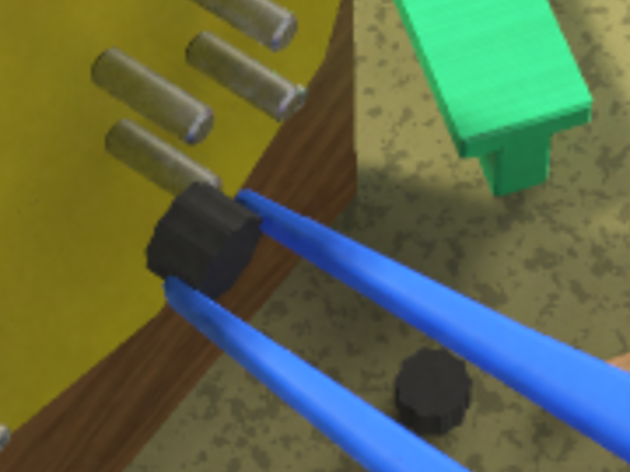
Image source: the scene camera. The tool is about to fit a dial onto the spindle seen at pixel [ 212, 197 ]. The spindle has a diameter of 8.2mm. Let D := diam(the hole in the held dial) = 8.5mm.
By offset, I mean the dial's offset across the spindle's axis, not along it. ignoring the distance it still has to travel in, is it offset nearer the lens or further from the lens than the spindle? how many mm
nearer the lens, 9.3 mm
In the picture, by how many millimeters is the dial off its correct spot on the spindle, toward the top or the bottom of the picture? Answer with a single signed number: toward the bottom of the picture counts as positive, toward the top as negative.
+8.4 mm
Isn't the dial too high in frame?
No
